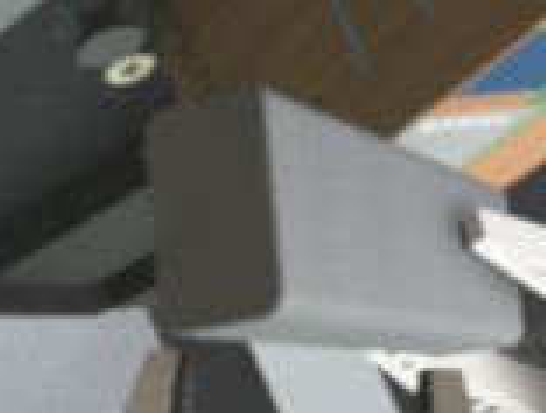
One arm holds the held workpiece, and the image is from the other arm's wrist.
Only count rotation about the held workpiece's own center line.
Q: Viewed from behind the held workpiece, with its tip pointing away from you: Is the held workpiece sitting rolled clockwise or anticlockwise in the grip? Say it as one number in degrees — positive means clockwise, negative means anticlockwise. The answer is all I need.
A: -17

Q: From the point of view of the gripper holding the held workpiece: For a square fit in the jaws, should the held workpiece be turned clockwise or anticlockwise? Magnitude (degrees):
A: 17 degrees clockwise

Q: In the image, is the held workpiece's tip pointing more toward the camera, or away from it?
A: Toward

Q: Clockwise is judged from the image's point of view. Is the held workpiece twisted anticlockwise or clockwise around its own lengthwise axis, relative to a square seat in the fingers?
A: Clockwise

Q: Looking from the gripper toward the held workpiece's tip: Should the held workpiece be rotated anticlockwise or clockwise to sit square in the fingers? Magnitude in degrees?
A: 17 degrees clockwise
